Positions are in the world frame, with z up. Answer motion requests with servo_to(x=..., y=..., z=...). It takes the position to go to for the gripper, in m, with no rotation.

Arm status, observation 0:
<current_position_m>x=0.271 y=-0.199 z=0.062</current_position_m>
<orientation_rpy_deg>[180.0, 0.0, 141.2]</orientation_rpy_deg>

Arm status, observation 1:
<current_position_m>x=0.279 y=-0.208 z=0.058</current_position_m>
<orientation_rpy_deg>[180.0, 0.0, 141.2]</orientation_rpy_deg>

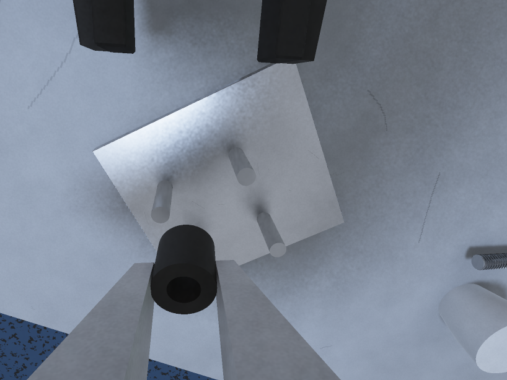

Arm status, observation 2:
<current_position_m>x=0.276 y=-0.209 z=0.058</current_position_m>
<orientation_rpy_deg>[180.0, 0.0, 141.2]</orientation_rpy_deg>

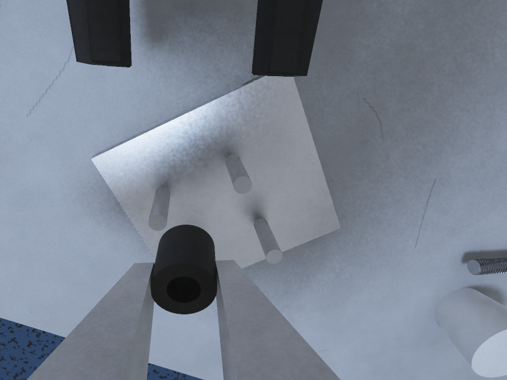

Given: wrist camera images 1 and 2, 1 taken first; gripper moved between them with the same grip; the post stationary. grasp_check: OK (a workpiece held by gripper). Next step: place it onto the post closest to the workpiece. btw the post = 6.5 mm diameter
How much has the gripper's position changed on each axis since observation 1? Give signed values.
x=-0.003 y=-0.001 z=0.000
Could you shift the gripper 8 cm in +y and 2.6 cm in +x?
servo_to(x=0.302, y=-0.129, z=0.058)
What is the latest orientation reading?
[180.0, 0.0, 141.2]
